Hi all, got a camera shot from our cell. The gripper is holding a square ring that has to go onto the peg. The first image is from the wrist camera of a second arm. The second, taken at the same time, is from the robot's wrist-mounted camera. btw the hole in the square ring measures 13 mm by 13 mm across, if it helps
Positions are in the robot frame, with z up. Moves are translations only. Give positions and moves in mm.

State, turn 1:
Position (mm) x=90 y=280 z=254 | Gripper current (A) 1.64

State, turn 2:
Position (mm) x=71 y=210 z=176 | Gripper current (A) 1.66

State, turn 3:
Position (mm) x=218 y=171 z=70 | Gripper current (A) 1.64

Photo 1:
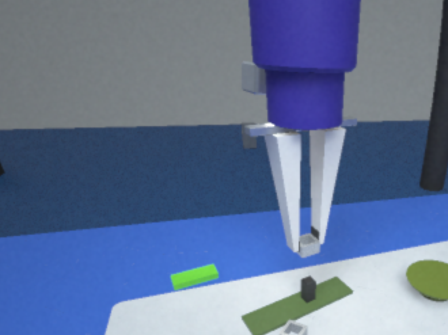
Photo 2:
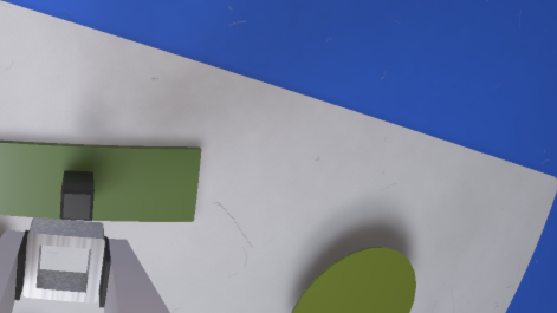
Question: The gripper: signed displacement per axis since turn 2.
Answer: x=147 y=-39 z=-106
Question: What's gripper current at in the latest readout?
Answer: 1.64 A
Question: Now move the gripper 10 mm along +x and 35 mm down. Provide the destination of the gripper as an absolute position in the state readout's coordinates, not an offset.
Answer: x=228 y=171 z=35
